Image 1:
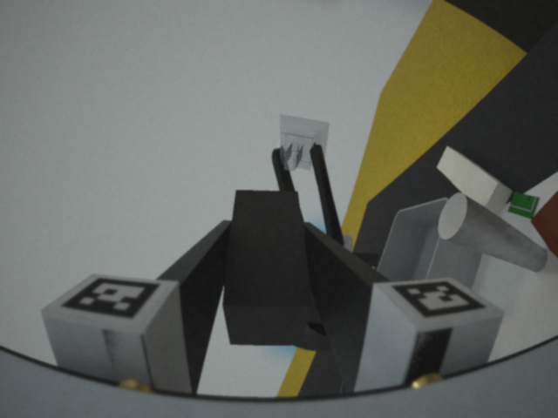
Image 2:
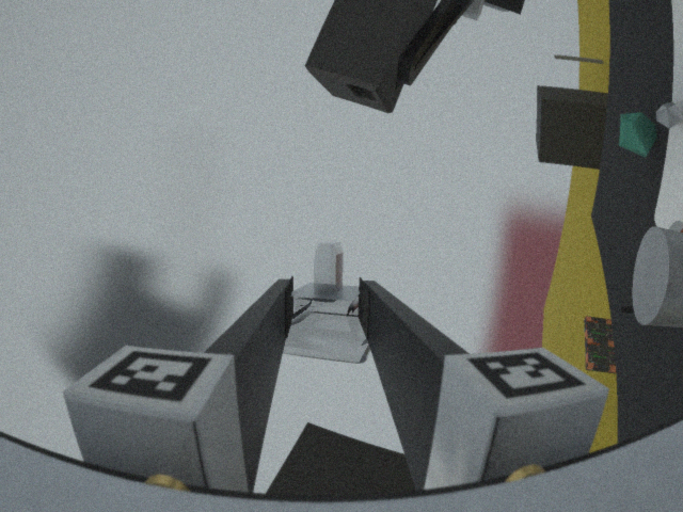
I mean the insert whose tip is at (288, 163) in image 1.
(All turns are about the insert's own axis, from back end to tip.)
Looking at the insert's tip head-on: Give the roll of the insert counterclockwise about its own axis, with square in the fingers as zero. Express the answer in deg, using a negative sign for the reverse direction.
-17
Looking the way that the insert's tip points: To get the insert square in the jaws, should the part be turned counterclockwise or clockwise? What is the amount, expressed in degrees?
clockwise, 17 deg
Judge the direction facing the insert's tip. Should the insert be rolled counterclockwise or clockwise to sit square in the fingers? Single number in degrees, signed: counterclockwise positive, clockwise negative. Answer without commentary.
17
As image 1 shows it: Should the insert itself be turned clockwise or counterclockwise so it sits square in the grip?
counterclockwise
